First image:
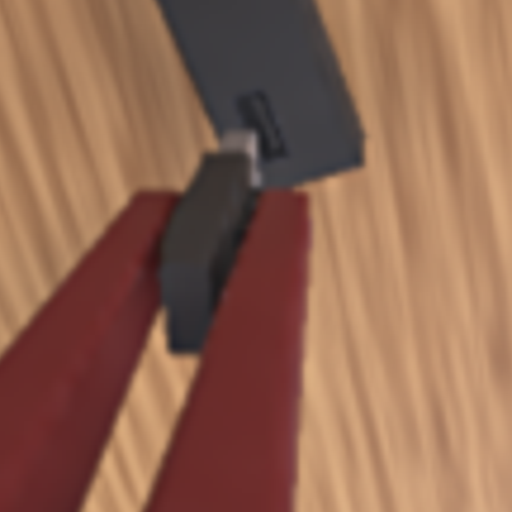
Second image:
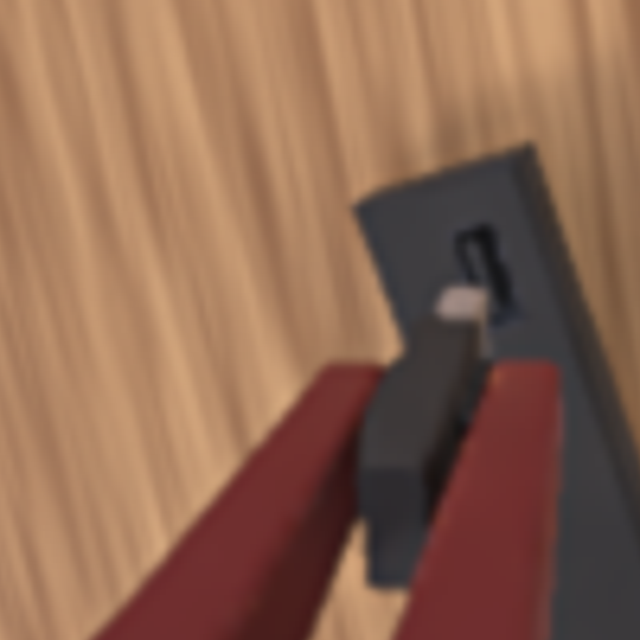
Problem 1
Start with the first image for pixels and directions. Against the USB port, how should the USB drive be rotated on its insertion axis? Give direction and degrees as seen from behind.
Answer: Anticlockwise 18°

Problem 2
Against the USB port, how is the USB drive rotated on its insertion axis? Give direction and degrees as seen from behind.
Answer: Clockwise 18°

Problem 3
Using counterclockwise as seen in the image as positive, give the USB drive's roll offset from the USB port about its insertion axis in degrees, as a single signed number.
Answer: -18

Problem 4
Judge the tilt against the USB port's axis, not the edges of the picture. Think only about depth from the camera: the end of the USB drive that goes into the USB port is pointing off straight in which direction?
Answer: Away from the camera

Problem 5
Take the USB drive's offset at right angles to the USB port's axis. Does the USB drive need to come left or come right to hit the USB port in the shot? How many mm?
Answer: Right, 2 mm

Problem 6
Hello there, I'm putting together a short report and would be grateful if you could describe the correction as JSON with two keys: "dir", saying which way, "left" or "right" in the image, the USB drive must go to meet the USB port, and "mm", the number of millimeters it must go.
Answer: {"dir": "right", "mm": 2}

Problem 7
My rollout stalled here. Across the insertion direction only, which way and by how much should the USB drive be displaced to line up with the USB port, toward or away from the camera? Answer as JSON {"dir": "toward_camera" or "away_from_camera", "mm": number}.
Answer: {"dir": "away_from_camera", "mm": 3}

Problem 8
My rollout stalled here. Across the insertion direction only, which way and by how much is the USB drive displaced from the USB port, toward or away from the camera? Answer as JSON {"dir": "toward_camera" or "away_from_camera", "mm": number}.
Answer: {"dir": "toward_camera", "mm": 3}

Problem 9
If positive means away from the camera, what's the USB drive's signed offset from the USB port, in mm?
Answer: -3 mm

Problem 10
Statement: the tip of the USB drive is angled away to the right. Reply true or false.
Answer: true

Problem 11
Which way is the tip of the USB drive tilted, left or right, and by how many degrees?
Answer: Right, 3 degrees
